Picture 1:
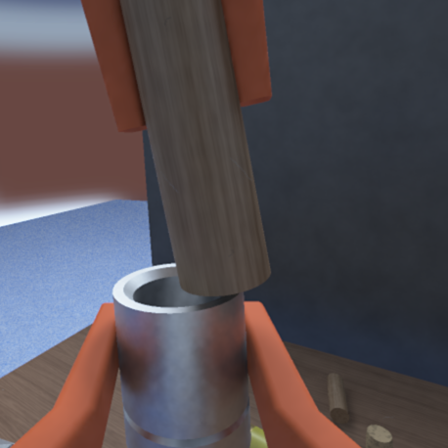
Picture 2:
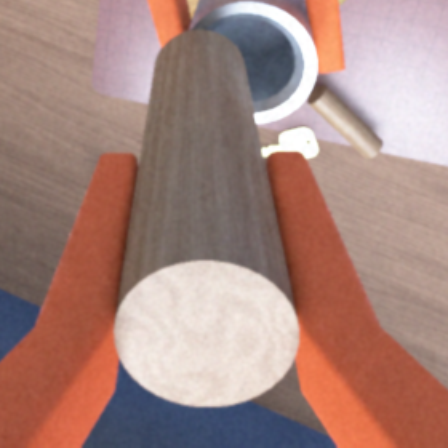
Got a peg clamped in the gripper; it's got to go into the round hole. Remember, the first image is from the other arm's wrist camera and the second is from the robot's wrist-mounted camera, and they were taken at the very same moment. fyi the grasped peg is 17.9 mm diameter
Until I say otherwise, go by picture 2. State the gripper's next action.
Tilt the peg's rear end 7 deg left and 3 deg farther from the camera, pivoting on its tip. Shift the peg 9.0 mm right and 2.7 mm closer to the camera. Then slide it straight in.
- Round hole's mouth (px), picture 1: [177, 283]
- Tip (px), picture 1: [224, 275]
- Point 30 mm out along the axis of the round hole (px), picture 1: [166, 134]
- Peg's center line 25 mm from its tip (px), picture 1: [199, 152]
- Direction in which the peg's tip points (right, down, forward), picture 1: [0.20, 0.97, 0.10]
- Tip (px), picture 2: [199, 72]
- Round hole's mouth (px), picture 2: [247, 64]
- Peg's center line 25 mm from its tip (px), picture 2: [201, 145]
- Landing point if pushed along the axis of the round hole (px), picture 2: [200, 69]
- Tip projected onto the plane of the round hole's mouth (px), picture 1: [224, 282]
